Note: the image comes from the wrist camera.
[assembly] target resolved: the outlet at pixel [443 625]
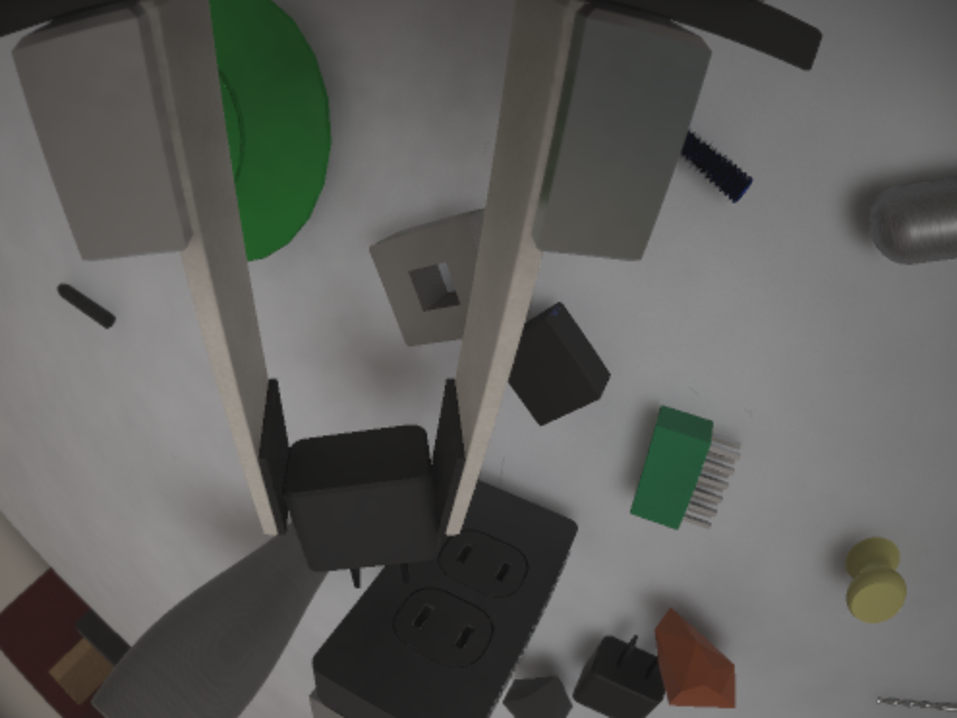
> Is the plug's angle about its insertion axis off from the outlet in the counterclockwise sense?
Yes.
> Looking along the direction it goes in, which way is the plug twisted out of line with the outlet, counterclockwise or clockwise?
It's twisted 33° counterclockwise out of line.
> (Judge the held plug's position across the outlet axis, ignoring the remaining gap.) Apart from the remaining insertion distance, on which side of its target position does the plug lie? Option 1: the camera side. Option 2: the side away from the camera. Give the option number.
2
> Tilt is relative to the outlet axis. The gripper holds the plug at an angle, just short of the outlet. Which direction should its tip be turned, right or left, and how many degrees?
Left, 10 degrees
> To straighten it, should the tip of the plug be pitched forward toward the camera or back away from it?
The tip should be pitched back away from the camera.
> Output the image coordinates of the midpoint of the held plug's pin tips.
(381, 577)
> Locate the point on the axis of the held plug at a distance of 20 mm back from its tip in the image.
(370, 524)
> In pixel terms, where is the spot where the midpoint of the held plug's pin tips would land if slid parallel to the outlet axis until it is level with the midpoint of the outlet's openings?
(381, 595)
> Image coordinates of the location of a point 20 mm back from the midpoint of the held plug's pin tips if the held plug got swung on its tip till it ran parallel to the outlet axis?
(384, 527)
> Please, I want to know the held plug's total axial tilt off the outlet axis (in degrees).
10
